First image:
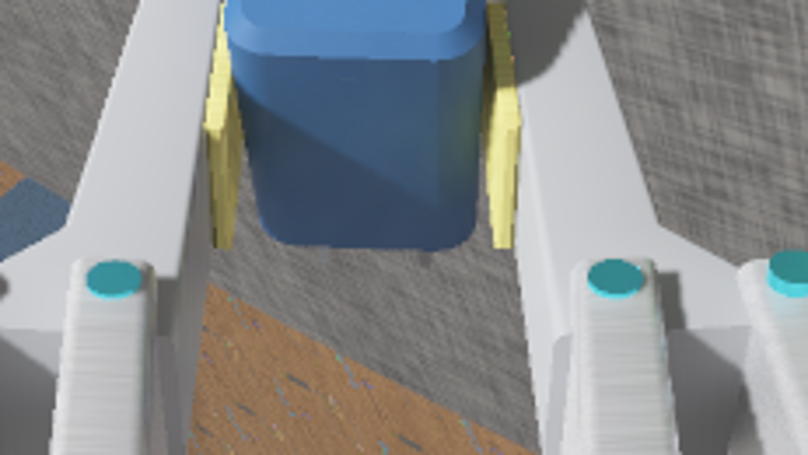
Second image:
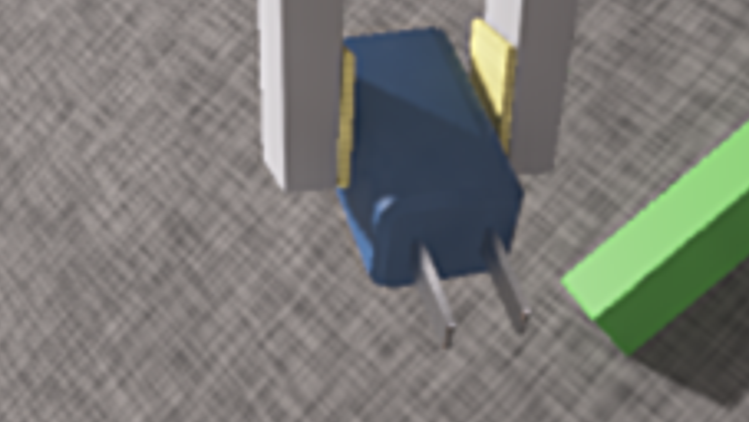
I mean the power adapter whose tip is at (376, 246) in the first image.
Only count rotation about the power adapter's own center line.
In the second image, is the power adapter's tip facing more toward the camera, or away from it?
Toward
